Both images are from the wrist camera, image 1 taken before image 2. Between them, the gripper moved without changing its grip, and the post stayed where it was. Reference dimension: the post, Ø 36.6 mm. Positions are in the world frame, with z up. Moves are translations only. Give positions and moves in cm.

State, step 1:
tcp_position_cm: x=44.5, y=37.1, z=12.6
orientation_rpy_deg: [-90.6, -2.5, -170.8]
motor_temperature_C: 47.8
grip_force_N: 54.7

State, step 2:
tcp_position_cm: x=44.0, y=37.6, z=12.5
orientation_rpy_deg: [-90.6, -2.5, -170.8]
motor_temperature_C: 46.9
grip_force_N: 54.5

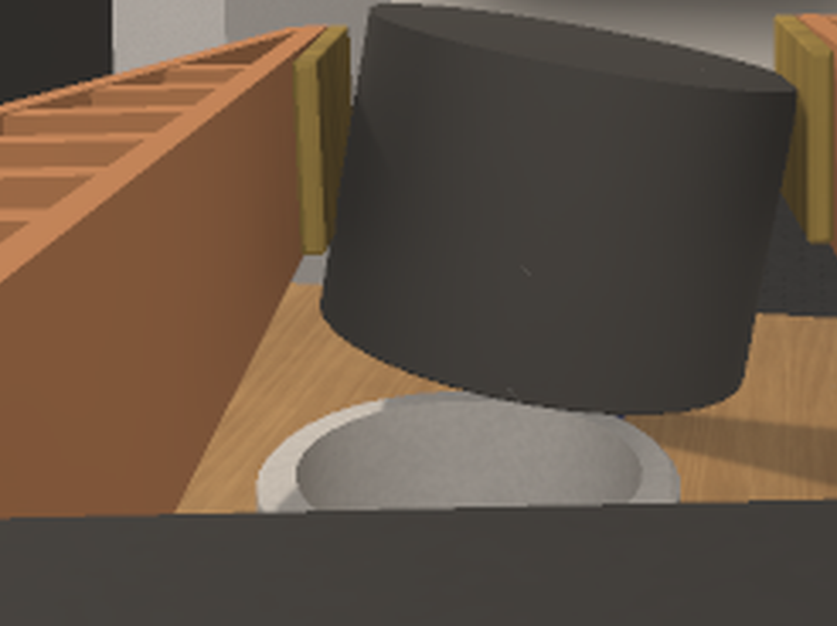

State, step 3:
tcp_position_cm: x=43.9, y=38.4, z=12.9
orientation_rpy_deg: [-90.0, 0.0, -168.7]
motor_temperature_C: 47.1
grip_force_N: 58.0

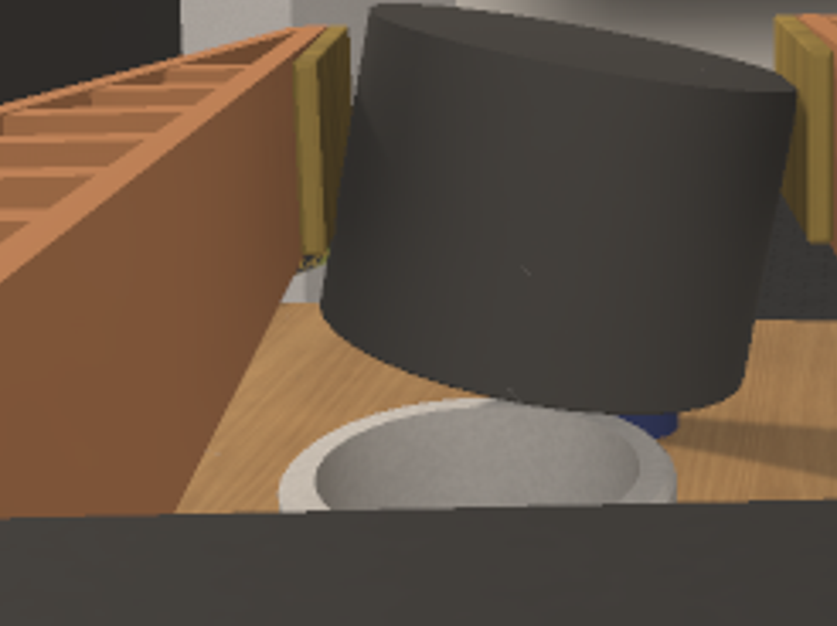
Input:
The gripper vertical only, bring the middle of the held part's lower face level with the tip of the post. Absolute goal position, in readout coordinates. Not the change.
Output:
x=43.9, y=38.4, z=12.0

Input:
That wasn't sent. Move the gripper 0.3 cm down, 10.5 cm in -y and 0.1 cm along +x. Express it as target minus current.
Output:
x=0.1, y=-10.5, z=-0.3

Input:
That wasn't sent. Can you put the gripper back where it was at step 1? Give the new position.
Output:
x=44.5, y=37.1, z=12.6
